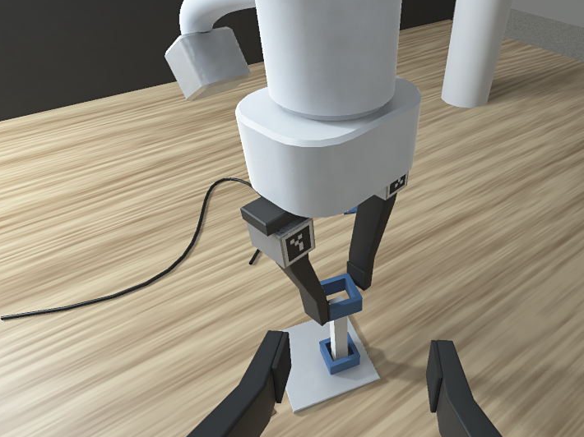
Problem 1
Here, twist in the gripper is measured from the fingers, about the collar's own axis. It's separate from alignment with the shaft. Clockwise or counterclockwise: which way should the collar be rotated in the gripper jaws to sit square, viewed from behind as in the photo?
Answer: Counterclockwise
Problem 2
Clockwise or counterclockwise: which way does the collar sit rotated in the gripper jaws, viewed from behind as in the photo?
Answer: Clockwise
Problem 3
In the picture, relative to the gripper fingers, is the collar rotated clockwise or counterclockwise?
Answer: It's rotated clockwise.
